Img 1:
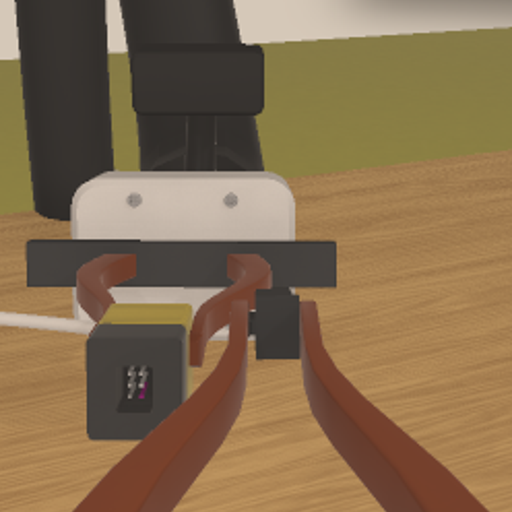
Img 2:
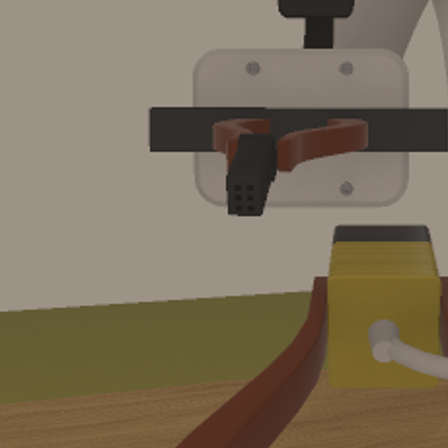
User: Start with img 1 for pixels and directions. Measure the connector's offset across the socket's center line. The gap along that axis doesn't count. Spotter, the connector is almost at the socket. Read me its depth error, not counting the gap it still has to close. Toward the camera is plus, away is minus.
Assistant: +22.5 mm

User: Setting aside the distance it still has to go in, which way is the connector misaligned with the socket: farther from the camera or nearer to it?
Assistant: Nearer

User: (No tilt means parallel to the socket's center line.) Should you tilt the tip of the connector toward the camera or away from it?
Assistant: toward

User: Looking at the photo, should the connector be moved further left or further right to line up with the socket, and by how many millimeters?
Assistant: Further left, 25.4 mm

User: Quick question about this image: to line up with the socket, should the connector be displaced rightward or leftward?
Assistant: It should be displaced leftward.

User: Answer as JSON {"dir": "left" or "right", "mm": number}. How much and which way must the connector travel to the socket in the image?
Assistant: {"dir": "left", "mm": 25.4}
